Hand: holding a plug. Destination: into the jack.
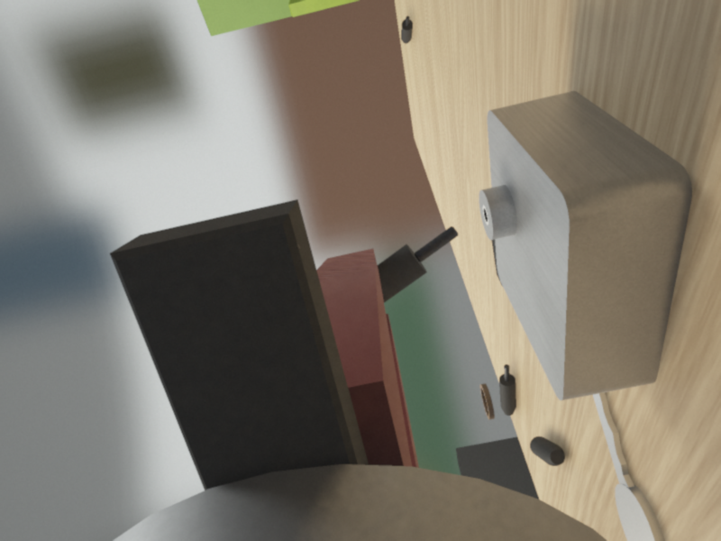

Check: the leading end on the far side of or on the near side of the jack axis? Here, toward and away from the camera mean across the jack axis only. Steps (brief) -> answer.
Leading end at [455, 230], jack at [485, 215]
Gap along the axis ≈ 10.2 mm
Pushed straight in, it lands at [490, 222]
Its miss has a component of 3.4 px to the near side
Scale that way ≈ 0.67 px/mm
Offset = 3.4 / 0.67 = 5.1 mm
=> Near side

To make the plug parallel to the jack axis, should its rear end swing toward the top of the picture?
Yes

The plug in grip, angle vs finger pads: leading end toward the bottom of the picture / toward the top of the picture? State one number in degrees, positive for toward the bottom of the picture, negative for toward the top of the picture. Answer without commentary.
-25

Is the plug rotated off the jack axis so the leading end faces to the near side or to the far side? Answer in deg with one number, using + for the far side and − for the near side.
-6

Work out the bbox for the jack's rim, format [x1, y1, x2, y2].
[483, 208, 487, 222]

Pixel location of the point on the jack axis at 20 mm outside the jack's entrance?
[419, 229]

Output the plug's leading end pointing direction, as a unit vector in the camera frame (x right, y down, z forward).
[0.79, -0.58, -0.18]

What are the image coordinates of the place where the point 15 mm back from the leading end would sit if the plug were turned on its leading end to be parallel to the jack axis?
[405, 240]
